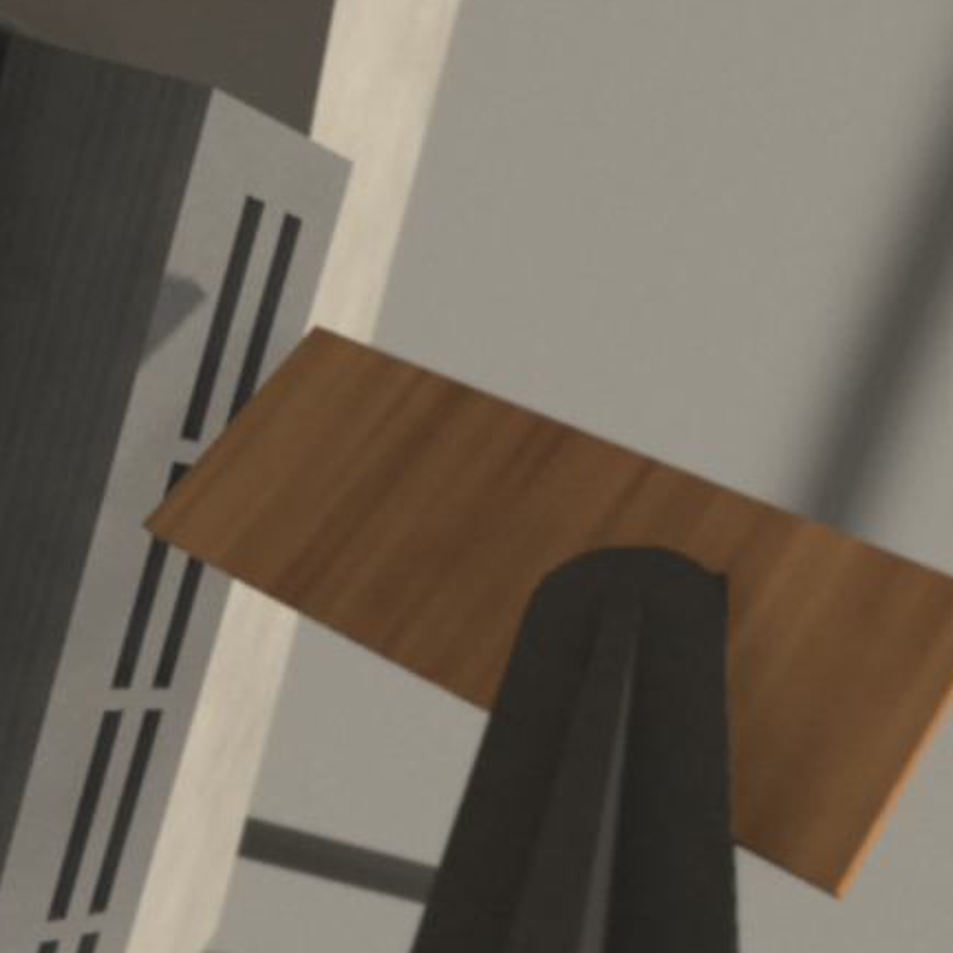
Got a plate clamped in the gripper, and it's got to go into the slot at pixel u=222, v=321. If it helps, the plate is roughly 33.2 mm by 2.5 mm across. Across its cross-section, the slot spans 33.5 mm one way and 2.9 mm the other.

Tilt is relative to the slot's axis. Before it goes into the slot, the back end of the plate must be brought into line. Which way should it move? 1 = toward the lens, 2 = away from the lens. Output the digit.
1
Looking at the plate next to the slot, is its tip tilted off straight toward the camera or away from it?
Its tip is tilted off toward the camera.
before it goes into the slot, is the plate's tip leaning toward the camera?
yes
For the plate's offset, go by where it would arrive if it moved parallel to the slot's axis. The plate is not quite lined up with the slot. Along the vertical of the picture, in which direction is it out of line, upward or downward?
Downward
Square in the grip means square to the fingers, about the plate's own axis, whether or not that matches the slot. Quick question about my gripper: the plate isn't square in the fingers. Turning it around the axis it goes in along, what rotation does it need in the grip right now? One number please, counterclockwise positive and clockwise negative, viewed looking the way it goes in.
-19.9°
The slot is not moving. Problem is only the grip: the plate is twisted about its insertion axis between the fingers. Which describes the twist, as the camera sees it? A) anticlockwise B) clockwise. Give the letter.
A
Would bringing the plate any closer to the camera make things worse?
Yes
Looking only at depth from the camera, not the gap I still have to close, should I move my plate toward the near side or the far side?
Toward the far side.
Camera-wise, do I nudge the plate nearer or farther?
farther
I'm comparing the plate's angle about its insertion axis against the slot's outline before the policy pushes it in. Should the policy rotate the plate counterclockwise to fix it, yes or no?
Yes.
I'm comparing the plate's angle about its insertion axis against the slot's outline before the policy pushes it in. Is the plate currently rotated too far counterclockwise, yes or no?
No.
